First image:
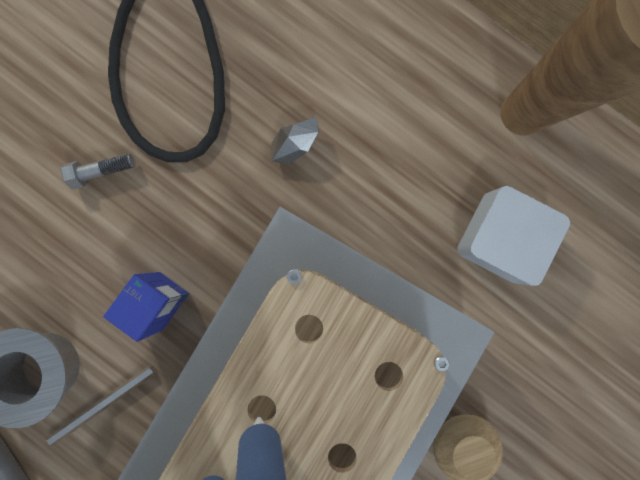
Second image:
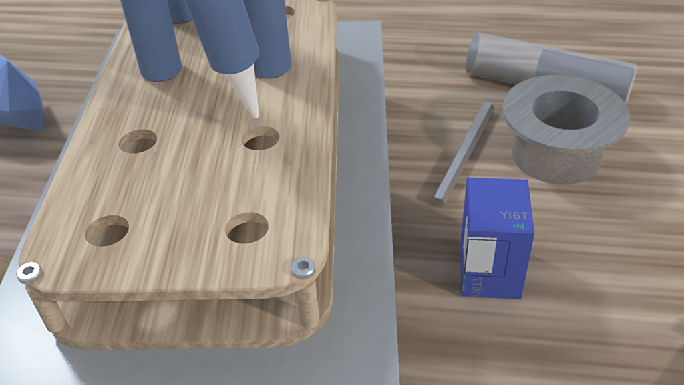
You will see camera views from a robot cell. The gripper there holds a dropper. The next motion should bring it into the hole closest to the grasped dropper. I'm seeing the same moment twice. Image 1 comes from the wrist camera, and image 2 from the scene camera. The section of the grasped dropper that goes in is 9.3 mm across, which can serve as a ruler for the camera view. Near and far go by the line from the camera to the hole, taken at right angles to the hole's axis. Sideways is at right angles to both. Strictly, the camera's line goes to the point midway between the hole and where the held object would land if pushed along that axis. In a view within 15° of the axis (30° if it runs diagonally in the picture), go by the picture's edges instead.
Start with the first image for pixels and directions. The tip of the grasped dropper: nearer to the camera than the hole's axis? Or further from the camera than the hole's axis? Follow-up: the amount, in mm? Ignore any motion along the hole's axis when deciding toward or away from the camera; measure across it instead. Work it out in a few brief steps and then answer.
The first image: tip at (259, 419), hole at (261, 409)
The second image: tip at (256, 116), hole at (260, 138)
Let g be the gap along the axis, d the offset away from the first image's camera, and s the offset to the right in the first image
s ≈ 0.3 mm
In the first image it looks 3.4 mm out along the axis: 0.36 g + 0.93 d = 3.4
In the second image it looks 6.3 mm out along the axis: 0.79 g + 0.62 d + 0.02 s = 6.3
Solving: g = 7.3 mm, d = 0.8 mm
=> further, 0.8 mm
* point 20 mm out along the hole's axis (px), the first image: (253, 431)
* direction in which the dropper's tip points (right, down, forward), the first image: [-0.16, 0.03, 0.99]
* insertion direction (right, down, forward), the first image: [0.00, 0.04, 1.00]
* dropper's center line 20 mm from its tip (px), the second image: (235, 59)
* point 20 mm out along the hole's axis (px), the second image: (251, 80)
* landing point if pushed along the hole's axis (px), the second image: (259, 136)
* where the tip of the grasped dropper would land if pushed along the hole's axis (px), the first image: (261, 412)
